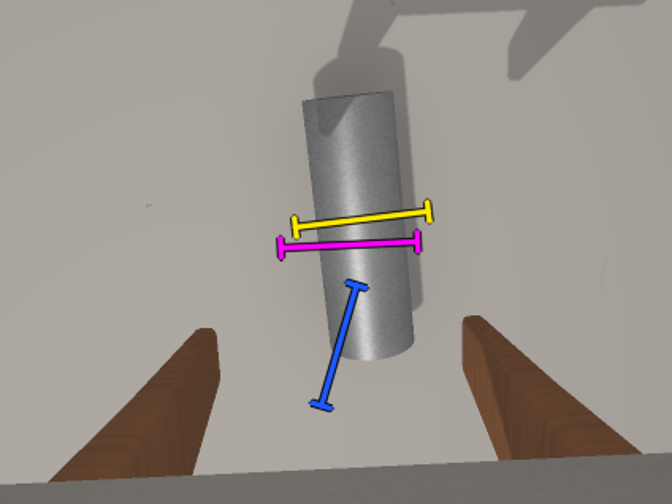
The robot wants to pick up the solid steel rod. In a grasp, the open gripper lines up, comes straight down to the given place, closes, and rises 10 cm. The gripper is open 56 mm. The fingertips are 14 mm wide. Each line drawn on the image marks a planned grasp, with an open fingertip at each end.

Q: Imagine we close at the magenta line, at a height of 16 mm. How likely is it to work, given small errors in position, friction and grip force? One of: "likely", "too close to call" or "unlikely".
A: likely
